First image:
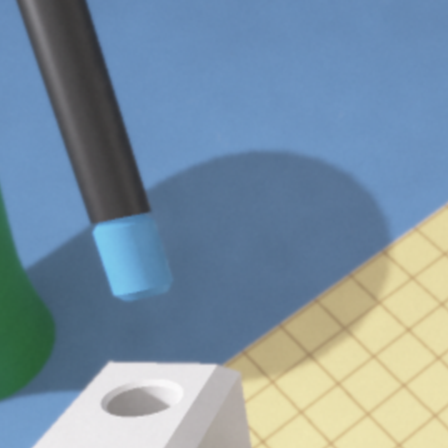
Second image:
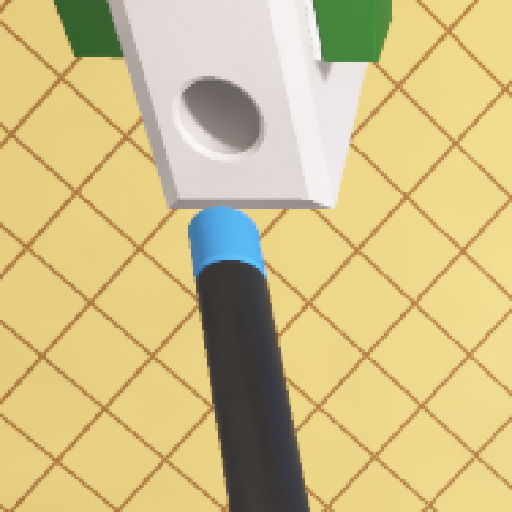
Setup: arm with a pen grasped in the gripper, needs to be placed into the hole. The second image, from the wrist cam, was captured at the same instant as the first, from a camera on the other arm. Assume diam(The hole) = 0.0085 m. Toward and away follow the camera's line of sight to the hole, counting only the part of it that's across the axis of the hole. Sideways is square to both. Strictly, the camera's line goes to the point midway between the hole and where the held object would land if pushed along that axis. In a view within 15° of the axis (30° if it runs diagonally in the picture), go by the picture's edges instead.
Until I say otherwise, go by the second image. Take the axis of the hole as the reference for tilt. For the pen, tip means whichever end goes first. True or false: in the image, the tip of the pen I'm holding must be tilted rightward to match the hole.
True

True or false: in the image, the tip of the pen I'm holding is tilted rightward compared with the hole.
False

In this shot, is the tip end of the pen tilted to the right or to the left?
It's tilted to the left.

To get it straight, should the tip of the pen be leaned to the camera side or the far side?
Lean it 5° to the far side.

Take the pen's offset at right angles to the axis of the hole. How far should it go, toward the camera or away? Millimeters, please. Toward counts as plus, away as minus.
+6.5 mm

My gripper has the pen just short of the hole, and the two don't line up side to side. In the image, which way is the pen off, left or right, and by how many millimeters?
Right, 3.8 mm

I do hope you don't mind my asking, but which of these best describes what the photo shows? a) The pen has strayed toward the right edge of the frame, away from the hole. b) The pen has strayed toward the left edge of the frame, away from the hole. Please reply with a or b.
a
